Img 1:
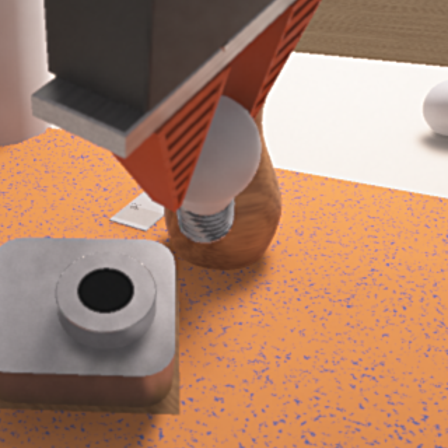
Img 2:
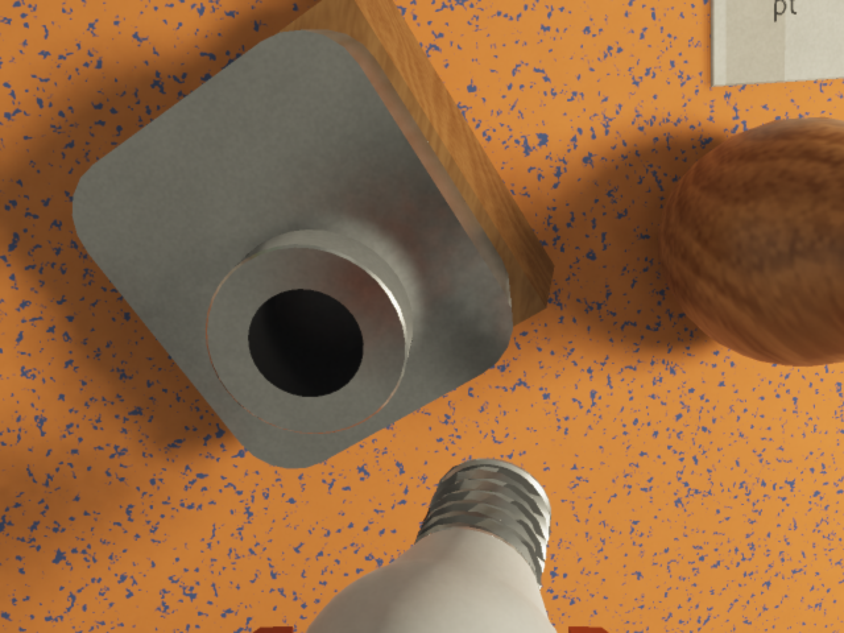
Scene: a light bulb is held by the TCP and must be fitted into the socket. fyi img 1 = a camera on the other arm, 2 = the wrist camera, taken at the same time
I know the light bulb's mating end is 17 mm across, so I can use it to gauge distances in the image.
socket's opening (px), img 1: (105, 290)
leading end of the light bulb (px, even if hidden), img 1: (205, 220)
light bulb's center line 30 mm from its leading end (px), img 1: (204, 162)
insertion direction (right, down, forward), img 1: [0.05, 0.64, 0.77]
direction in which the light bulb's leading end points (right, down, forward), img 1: [0.14, 0.50, 0.86]
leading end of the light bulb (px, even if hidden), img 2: (493, 506)
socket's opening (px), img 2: (305, 344)
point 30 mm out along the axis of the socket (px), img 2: (251, 440)
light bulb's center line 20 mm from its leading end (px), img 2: (463, 604)
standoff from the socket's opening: 16.2 mm
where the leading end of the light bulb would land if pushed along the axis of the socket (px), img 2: (492, 448)
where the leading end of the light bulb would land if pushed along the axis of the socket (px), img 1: (202, 254)

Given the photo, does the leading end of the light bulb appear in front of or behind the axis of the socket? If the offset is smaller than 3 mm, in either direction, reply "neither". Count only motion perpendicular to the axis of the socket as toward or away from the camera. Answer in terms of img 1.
behind

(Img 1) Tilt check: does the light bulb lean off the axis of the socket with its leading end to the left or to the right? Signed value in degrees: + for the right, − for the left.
4.4

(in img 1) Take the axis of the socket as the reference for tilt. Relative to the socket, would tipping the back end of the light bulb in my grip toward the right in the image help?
Yes

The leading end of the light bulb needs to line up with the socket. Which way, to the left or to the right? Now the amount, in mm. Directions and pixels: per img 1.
left, 30.2 mm

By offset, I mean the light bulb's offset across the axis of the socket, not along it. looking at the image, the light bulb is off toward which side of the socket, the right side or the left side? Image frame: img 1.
the right side

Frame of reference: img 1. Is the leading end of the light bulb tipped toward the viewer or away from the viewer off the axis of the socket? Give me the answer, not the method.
away

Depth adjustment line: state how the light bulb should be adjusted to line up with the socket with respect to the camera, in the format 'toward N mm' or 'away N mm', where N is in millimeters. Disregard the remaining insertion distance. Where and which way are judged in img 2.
toward 10.7 mm

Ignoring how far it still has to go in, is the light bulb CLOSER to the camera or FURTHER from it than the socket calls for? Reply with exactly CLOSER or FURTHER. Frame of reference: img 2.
FURTHER
